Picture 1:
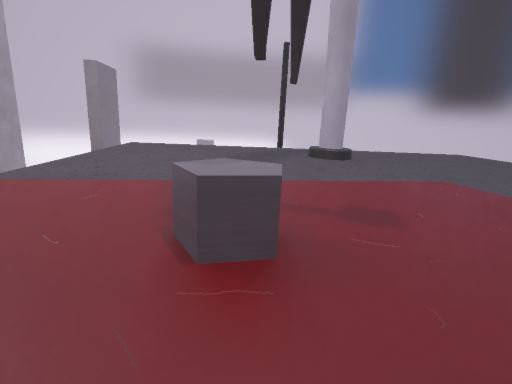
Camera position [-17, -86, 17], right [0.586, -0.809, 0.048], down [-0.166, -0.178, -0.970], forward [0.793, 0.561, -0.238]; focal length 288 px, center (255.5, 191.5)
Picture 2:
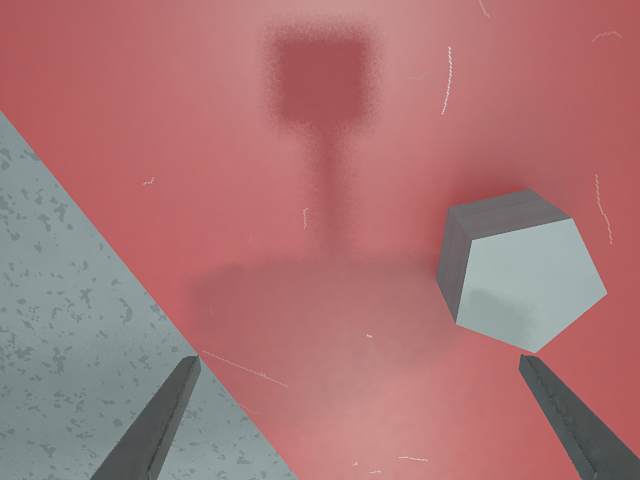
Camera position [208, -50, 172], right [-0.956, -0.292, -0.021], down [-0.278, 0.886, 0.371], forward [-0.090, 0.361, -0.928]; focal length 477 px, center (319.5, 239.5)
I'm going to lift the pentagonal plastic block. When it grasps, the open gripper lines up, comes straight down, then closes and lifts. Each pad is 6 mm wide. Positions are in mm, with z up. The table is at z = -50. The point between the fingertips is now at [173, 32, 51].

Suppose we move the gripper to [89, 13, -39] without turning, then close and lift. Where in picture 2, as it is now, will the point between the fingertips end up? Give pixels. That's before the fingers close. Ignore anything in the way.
[527, 260]

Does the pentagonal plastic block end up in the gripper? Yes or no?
Yes
